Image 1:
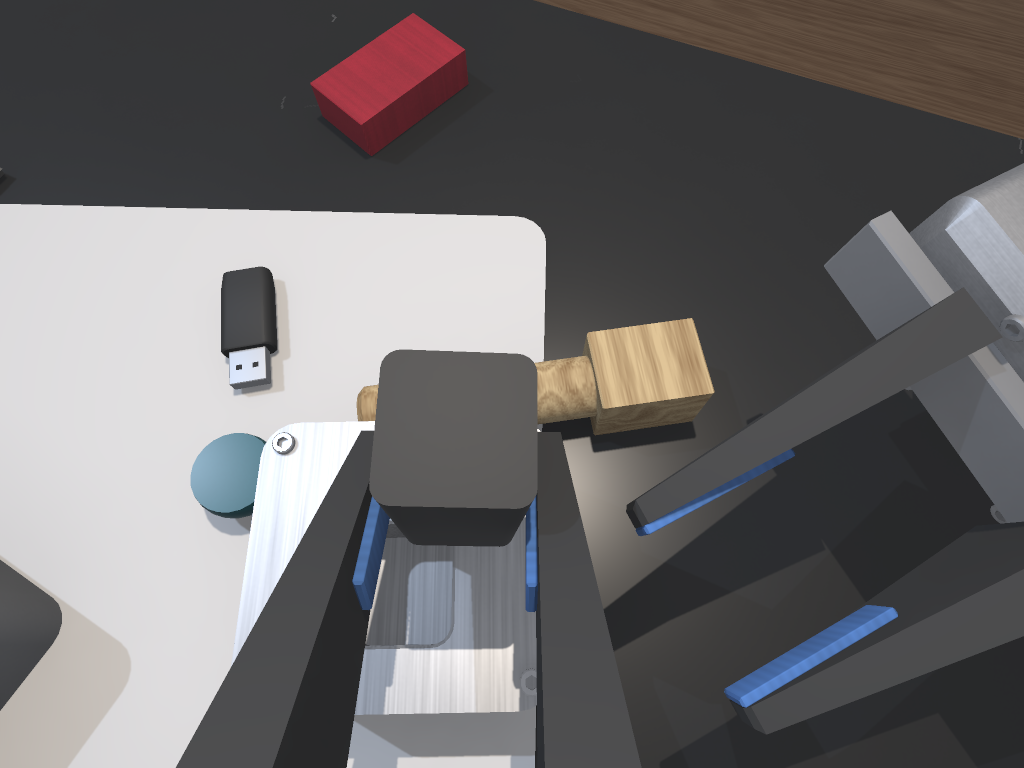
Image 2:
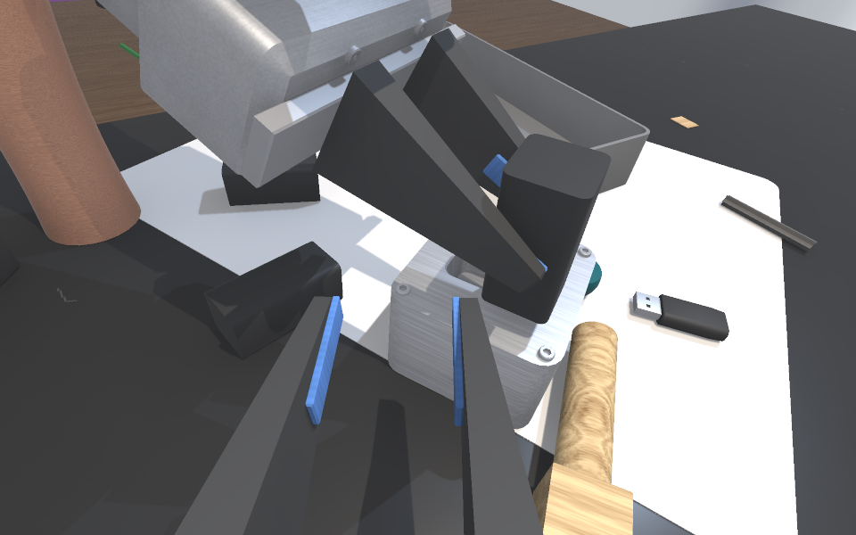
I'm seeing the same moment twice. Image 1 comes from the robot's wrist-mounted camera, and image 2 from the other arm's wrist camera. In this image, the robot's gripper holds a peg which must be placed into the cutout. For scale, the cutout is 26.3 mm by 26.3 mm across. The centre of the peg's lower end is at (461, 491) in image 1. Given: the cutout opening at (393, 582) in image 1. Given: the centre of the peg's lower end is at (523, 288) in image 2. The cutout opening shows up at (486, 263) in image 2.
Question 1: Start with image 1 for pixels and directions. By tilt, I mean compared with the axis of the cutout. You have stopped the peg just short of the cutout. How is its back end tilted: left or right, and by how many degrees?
Right, 4°
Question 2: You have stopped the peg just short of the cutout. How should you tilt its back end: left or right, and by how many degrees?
Left, 4°
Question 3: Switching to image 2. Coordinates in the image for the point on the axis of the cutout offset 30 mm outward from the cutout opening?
(502, 201)
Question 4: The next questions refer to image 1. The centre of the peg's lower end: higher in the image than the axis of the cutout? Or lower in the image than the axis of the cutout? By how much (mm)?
higher, 18.4 mm
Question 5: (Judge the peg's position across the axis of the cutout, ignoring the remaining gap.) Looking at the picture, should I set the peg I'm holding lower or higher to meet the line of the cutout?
lower
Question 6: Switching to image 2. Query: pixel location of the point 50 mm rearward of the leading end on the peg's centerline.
(557, 165)
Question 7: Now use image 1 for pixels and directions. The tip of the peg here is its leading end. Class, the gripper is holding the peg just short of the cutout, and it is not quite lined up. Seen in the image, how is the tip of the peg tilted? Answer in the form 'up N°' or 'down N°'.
up 2°
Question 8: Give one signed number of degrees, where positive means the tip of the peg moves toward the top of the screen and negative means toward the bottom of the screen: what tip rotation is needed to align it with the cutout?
-2
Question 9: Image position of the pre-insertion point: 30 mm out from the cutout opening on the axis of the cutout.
(362, 567)
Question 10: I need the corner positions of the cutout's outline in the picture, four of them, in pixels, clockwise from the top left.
(340, 524), (452, 522), (450, 644), (330, 646)
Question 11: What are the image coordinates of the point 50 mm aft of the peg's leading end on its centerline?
(456, 426)
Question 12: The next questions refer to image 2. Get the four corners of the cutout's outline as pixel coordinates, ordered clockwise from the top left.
(469, 234), (528, 256), (506, 297), (442, 270)
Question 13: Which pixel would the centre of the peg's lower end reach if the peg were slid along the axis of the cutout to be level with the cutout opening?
(517, 307)
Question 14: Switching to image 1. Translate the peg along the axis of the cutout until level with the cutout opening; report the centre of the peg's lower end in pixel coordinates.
(465, 500)
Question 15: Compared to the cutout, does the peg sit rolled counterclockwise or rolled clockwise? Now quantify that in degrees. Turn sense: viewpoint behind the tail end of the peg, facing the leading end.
clockwise, 2°
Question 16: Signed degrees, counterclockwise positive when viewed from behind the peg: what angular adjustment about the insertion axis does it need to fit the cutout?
+2
